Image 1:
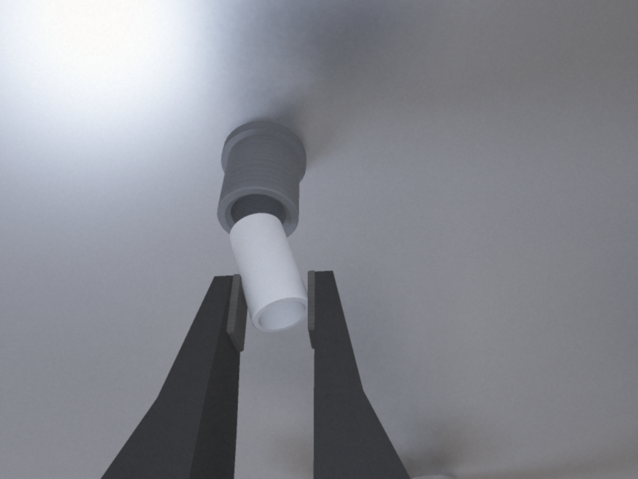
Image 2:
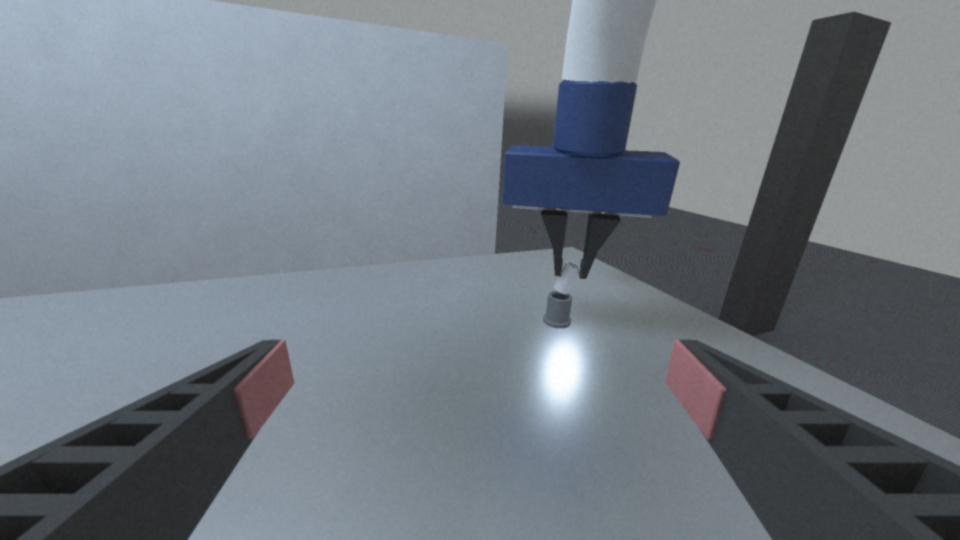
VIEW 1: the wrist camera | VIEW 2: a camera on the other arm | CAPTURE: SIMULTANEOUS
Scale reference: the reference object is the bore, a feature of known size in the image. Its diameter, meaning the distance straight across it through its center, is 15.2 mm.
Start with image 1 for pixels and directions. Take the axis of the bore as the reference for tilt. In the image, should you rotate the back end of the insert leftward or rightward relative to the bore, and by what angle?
Leftward, 17°
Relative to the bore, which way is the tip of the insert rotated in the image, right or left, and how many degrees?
Left, 17 degrees
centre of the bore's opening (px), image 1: [258, 218]
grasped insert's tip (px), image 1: [256, 232]
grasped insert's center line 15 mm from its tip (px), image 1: [270, 276]
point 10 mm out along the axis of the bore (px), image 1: [255, 245]
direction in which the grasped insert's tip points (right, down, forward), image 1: [-0.31, -0.71, 0.63]
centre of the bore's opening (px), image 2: [560, 295]
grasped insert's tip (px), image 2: [561, 289]
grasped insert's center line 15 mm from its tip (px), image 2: [568, 275]
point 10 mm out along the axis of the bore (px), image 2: [561, 285]
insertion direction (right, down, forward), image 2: [-0.04, 0.93, 0.36]
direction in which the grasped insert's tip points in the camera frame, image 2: [-0.32, 0.84, 0.43]
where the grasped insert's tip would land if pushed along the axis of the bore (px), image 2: [560, 295]
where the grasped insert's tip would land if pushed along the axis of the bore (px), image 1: [258, 217]
